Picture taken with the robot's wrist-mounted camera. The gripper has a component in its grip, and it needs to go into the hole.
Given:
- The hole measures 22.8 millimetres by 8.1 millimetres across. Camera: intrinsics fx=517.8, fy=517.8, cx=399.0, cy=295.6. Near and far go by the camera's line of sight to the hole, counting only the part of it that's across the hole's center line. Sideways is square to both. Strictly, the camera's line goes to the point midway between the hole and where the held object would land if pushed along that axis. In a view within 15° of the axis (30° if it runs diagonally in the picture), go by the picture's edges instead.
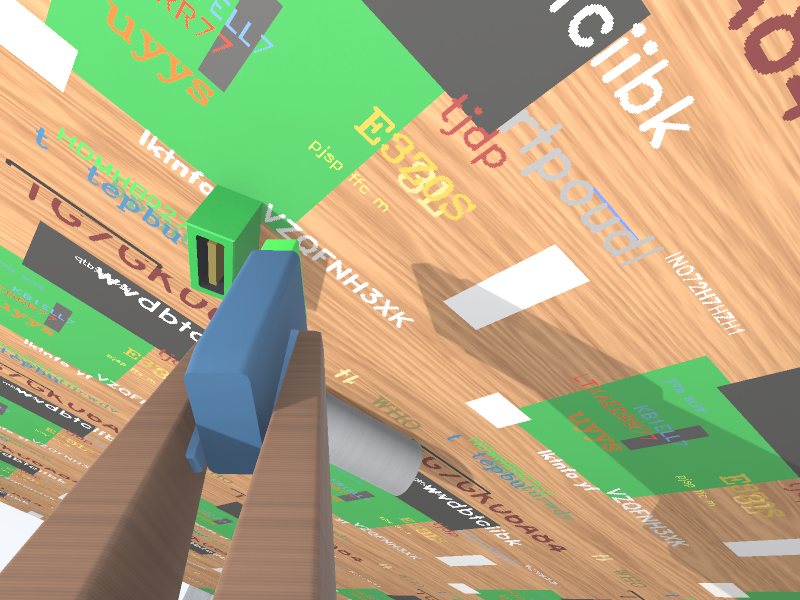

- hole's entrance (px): (210, 266)
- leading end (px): (287, 281)
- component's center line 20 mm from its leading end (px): (268, 327)
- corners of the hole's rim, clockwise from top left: (195, 234), (224, 245), (224, 295), (198, 286)
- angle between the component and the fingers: 12°
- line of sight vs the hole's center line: 56°
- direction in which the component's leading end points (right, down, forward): [0.02, -0.52, 0.86]
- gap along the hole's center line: 10.1 mm
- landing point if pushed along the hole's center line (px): (302, 253)
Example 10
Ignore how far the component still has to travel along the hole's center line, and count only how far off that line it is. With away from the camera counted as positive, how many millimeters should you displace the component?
26.4 mm
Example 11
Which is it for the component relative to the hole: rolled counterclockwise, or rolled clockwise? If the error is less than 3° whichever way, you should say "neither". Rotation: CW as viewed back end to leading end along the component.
counterclockwise
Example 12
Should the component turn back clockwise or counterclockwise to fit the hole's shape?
clockwise
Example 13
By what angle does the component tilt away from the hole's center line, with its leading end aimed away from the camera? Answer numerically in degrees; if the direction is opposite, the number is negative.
+21
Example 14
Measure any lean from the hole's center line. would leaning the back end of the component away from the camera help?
yes
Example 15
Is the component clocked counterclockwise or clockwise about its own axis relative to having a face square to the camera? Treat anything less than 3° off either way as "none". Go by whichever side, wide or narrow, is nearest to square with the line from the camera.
counterclockwise
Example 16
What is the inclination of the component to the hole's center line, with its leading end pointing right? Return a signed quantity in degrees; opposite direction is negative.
-2
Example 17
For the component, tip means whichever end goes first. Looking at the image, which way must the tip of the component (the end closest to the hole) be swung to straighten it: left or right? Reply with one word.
right
